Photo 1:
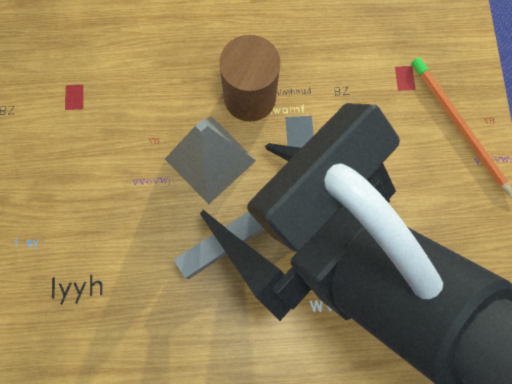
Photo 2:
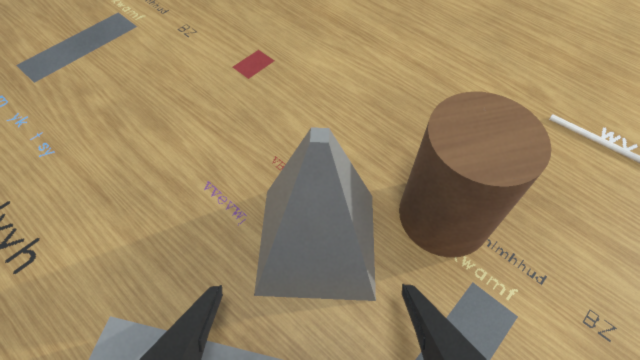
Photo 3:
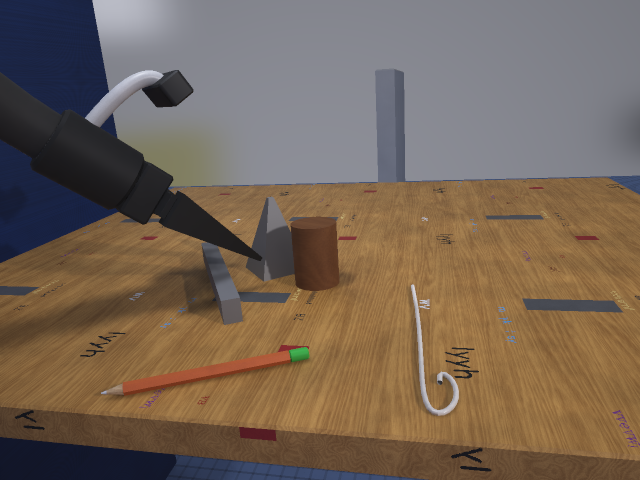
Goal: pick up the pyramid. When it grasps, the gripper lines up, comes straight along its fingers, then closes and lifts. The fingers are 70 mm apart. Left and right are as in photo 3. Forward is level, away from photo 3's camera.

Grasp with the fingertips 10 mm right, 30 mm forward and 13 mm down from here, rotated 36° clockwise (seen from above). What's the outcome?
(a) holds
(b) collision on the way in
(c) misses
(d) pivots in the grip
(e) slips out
e
